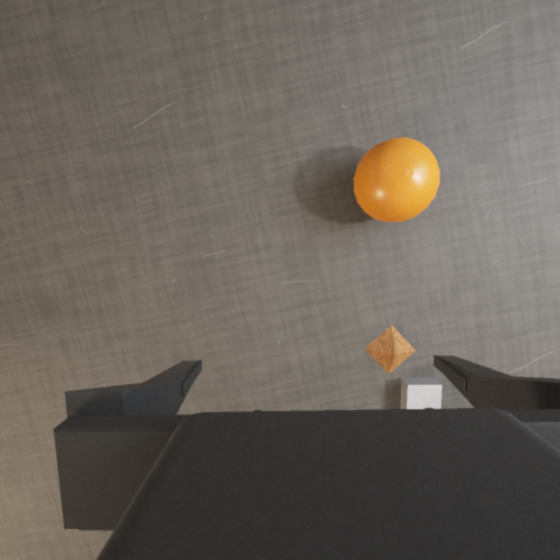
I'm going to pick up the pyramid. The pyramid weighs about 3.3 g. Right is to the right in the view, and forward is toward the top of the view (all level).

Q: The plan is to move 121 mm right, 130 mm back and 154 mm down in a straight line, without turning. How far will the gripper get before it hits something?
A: All the way
